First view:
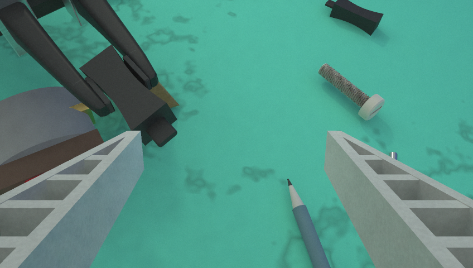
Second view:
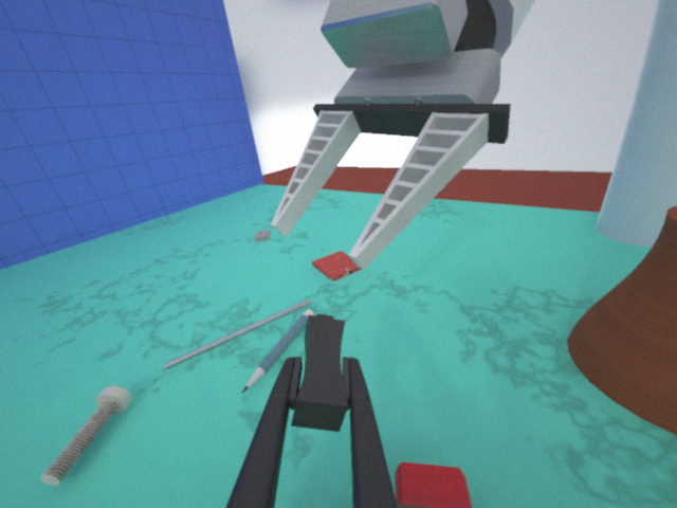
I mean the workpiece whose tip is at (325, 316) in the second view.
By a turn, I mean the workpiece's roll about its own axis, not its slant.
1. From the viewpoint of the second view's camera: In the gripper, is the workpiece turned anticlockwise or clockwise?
Clockwise
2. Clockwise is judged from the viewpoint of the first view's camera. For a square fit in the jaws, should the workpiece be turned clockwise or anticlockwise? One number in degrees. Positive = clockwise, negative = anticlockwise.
11
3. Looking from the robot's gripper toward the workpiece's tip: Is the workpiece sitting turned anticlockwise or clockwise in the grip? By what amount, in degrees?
11° clockwise
